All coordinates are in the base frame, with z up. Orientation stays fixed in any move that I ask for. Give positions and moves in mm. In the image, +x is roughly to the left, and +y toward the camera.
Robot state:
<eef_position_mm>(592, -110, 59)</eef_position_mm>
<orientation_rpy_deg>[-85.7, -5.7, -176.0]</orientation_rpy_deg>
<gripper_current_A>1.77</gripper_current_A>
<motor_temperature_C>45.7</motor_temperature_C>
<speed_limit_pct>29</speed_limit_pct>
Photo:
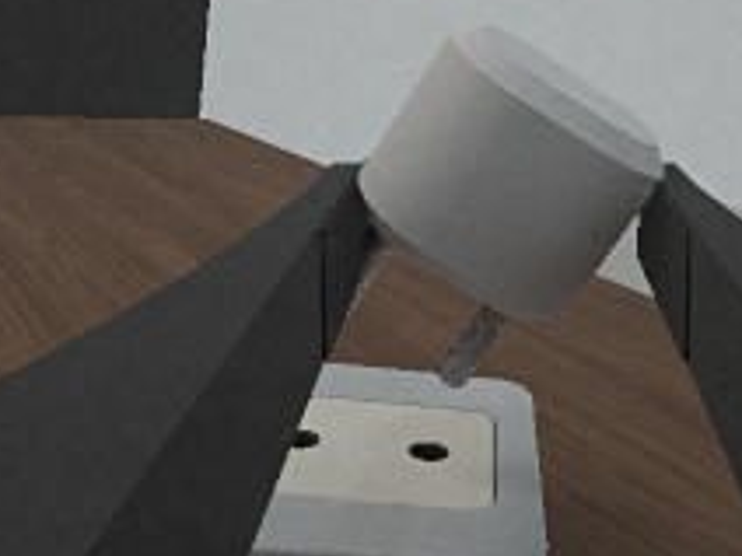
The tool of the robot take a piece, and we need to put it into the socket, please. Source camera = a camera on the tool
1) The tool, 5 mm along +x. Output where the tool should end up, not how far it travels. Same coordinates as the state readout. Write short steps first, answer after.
Now at (592, -110, 59)
Move by (5, 0, 0)
x: 592 + 5 = 597
y: -110 + 0 = -110
z: 59 + 0 = 59
Answer: (597, -110, 59)
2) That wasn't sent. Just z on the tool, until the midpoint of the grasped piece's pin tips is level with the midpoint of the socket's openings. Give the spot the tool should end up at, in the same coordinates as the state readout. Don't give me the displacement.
(592, -110, 41)
